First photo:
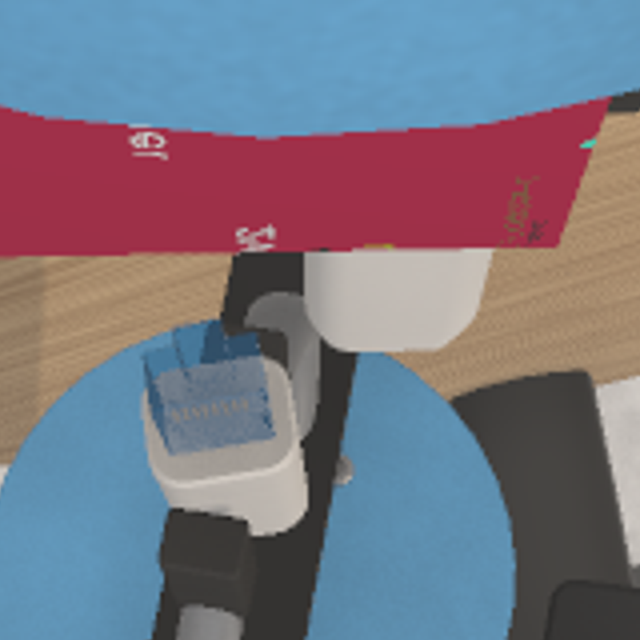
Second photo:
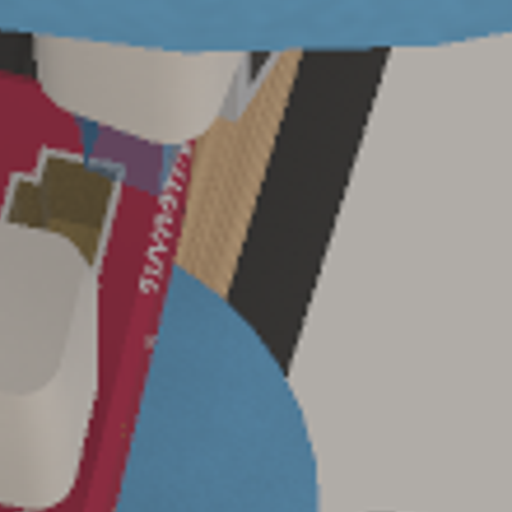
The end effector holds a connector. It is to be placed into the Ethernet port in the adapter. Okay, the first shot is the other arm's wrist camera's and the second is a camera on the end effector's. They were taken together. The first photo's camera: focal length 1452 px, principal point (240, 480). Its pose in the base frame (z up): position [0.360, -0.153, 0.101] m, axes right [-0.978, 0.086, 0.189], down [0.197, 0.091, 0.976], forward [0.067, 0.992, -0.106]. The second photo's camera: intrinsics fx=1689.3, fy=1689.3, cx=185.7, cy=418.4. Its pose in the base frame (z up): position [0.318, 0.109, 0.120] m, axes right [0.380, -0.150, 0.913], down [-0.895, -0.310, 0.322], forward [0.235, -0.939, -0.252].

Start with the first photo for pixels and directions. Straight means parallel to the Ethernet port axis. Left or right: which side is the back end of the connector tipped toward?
Right
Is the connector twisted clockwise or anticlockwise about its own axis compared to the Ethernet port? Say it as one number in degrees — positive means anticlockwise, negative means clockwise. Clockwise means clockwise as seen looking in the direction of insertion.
-9
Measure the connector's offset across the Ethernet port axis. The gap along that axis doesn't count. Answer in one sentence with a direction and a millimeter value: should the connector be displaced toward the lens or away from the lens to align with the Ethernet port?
It should be displaced 8.3 mm away from the lens.
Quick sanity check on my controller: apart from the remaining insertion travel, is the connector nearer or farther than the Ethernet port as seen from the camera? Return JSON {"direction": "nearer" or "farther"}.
{"direction": "nearer"}
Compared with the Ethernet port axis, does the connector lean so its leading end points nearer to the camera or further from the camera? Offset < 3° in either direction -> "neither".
neither
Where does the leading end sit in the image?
(203, 371)
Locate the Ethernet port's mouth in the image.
(135, 150)
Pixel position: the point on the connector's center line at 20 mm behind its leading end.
(223, 434)
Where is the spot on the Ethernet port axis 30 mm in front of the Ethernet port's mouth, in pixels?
(171, 301)
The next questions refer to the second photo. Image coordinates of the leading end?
(147, 123)
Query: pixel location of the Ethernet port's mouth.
(68, 217)
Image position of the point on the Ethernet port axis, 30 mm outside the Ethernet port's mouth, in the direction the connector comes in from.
(64, 63)
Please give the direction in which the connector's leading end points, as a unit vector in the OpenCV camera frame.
[-0.04, 0.27, 0.96]
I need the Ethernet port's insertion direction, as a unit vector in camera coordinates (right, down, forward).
[-0.06, 0.31, 0.95]
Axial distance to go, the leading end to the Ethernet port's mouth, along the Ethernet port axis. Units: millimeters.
29.4 mm
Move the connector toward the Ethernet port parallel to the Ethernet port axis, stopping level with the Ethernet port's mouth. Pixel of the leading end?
(137, 264)
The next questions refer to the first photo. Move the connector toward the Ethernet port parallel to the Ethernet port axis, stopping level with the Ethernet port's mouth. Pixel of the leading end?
(175, 237)
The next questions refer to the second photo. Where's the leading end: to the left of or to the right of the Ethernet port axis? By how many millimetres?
6.9 mm right
